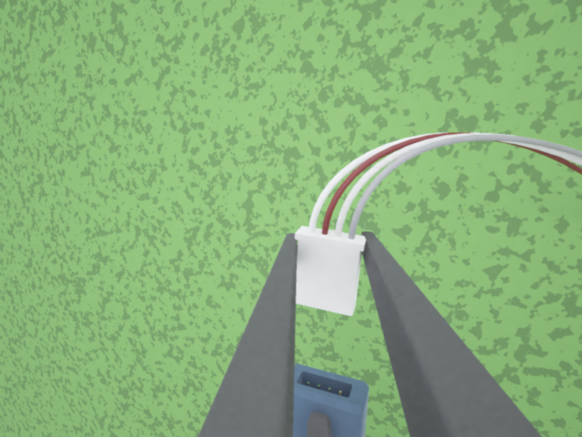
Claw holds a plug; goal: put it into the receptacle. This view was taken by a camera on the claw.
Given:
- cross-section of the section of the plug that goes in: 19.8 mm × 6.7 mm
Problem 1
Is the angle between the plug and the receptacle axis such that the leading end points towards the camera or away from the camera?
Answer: Away
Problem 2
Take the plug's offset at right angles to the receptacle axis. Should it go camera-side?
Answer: No.
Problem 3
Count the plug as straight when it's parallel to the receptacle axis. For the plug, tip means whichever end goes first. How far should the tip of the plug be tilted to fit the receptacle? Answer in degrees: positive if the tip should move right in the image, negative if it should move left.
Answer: +3°
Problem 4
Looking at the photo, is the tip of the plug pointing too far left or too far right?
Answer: It's pointing too far left.
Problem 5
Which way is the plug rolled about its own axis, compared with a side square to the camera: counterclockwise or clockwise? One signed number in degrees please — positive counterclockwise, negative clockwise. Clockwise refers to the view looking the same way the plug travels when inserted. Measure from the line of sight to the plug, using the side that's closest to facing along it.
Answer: -10
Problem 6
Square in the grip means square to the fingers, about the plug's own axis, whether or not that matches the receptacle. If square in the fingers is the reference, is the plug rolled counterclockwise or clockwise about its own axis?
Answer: Clockwise
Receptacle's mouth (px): (324, 383)
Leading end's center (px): (324, 304)
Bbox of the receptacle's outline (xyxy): [295, 370, 352, 398]
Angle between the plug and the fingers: 95°
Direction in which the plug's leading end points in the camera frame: [-0.05, 0.94, 0.33]
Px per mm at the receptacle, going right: 2.7
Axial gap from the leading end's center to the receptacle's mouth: 36.3 mm
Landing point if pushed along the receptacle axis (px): (320, 395)
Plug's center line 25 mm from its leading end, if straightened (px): (327, 233)
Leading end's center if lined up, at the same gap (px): (328, 296)
